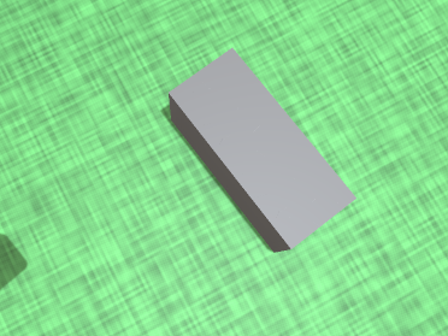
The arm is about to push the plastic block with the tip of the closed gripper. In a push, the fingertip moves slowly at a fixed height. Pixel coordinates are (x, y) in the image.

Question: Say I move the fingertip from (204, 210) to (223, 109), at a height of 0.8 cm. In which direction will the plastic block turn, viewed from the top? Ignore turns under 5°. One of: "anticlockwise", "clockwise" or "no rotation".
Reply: clockwise
